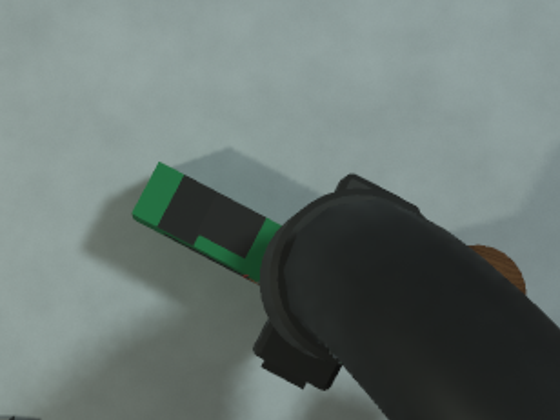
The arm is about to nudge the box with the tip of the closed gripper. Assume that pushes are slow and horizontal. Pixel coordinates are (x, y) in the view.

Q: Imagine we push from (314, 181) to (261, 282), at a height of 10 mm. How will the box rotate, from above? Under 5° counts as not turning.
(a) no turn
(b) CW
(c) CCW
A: b

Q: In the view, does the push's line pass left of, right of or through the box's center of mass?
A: Right of it

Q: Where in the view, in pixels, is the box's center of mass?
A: (215, 227)

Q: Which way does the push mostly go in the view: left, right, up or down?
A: down
